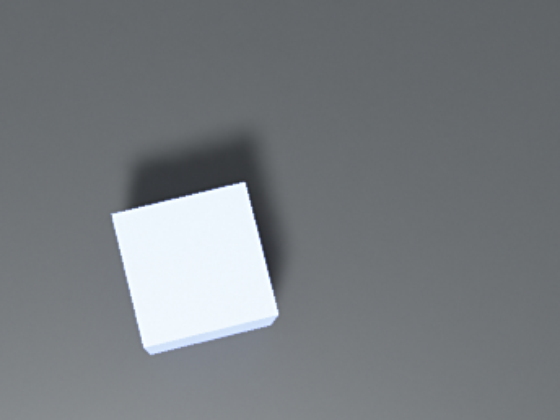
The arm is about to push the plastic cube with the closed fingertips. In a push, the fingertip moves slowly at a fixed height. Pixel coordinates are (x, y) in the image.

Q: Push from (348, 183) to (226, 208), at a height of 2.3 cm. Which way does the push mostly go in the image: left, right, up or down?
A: left

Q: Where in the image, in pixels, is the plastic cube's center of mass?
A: (195, 272)

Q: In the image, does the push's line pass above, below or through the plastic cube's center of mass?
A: Above it

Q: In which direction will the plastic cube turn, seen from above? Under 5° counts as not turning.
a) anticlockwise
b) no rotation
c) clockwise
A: a
